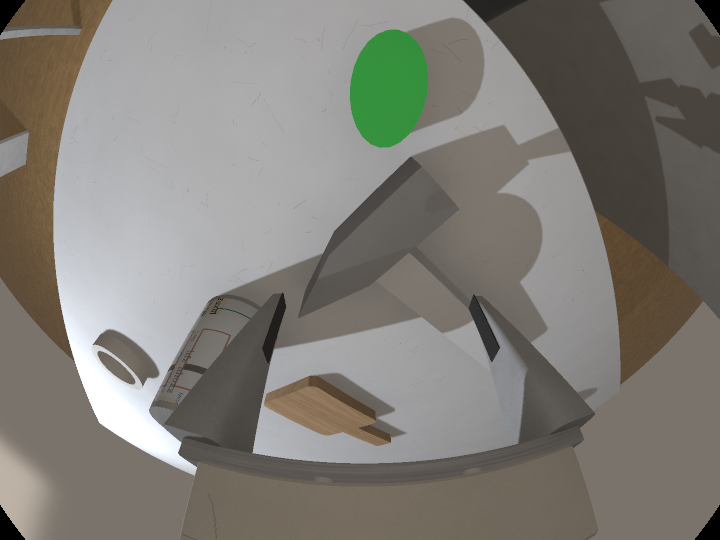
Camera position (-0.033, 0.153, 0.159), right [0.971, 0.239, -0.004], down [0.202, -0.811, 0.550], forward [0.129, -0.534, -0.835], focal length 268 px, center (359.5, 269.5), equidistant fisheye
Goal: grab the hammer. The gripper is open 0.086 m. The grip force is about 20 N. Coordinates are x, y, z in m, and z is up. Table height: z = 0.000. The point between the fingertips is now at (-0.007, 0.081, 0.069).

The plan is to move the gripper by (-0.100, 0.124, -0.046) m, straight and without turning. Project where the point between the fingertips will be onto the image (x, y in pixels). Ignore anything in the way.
(243, 4)

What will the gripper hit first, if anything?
Nothing
